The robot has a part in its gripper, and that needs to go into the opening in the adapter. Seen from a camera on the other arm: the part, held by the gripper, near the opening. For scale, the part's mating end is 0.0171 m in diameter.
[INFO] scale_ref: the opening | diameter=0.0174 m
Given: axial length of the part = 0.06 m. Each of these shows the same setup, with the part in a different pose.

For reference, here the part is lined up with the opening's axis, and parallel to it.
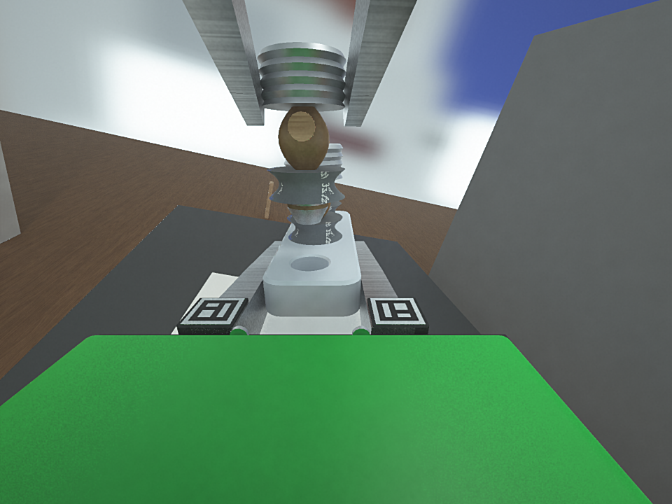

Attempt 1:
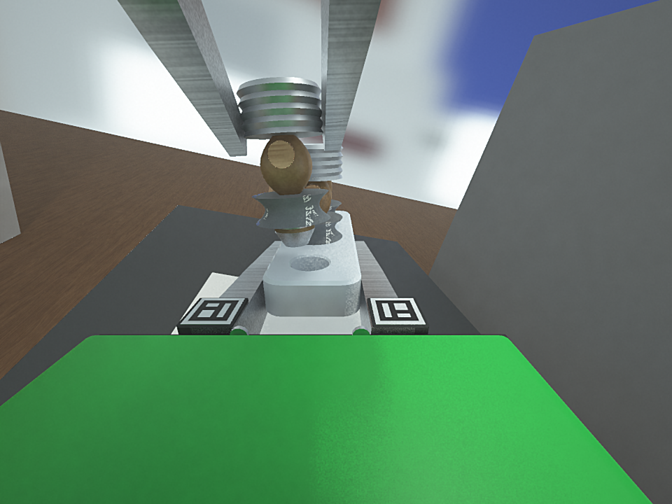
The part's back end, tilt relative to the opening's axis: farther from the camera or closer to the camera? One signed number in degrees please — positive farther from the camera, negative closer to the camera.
4
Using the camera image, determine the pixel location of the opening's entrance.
(310, 262)
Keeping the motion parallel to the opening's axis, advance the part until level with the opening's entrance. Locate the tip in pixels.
(297, 263)

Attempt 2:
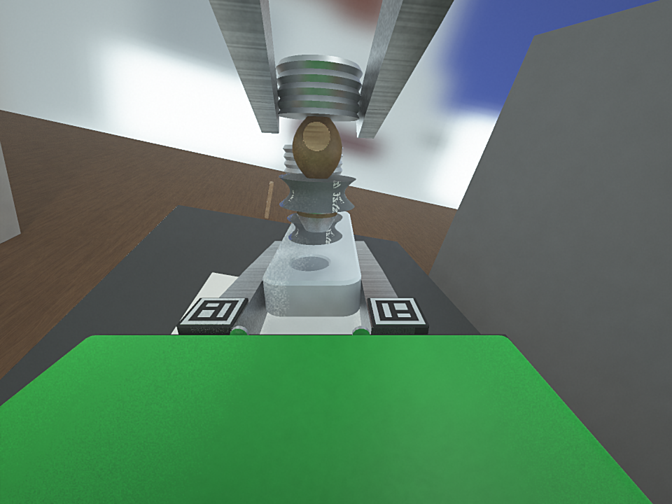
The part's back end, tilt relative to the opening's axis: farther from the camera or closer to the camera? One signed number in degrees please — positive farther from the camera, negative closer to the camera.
1
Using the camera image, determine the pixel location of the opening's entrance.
(310, 262)
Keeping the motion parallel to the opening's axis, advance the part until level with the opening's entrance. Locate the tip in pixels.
(317, 262)

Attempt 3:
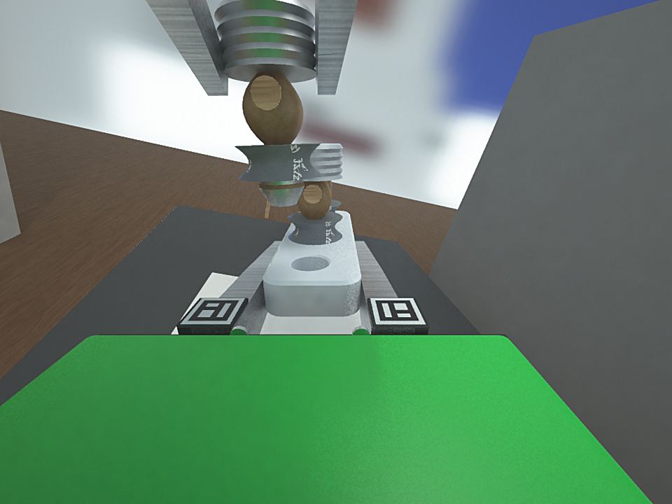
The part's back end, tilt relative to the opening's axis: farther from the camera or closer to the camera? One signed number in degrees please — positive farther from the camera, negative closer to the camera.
0
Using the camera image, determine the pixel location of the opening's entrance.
(310, 262)
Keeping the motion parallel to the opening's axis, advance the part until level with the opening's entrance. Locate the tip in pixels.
(288, 268)

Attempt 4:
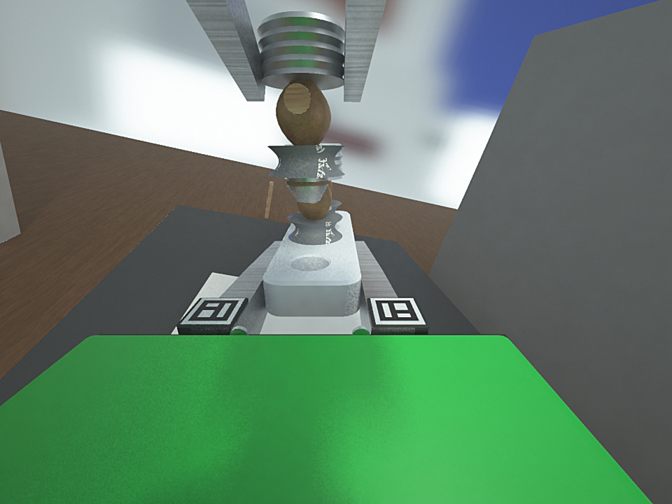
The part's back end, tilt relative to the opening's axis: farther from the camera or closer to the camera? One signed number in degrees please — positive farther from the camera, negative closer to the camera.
1
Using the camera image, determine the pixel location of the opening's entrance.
(310, 262)
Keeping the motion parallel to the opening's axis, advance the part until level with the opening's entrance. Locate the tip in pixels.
(310, 259)
